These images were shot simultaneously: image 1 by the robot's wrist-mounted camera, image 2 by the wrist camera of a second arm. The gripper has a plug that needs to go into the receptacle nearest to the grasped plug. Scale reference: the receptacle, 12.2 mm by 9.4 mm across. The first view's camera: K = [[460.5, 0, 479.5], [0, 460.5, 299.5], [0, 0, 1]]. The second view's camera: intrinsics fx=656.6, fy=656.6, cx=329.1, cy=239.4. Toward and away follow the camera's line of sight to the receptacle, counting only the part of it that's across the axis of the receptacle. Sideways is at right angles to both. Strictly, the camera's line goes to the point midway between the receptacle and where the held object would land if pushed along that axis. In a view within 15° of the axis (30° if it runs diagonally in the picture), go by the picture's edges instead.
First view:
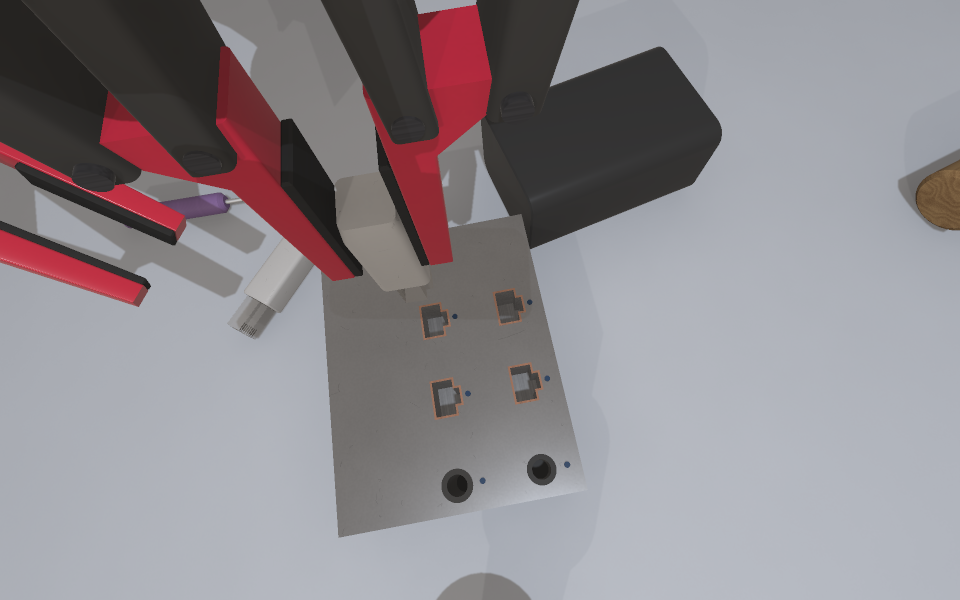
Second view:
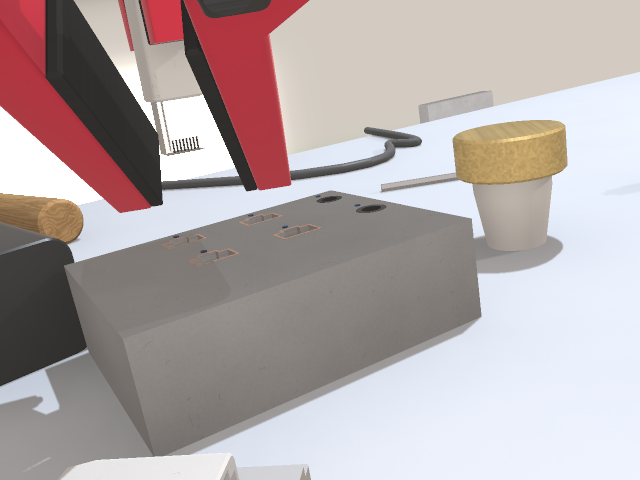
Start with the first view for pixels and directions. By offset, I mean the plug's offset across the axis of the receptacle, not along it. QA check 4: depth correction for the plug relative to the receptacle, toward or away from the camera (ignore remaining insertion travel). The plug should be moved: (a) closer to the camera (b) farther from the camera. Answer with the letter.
a

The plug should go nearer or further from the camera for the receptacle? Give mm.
Nearer, 1.7 mm.

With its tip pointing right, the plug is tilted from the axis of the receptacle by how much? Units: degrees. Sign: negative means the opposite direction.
1

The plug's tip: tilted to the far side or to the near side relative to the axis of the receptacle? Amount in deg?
1° to the far side

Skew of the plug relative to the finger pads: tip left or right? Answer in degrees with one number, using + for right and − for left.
1
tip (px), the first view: (415,283)
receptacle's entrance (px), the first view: (432,320)
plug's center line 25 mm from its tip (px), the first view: (395,250)
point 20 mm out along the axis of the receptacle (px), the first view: (422,303)
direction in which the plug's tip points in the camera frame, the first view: [0.07, 0.31, 0.95]
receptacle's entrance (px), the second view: (213,257)
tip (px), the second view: (183,151)
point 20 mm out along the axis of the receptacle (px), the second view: (199,193)
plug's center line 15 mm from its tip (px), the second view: (173,98)
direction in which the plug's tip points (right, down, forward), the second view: [0.13, 0.95, 0.28]
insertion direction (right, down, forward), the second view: [0.16, 0.95, 0.28]
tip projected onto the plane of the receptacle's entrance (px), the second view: (207,258)
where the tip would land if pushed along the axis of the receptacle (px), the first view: (432,316)
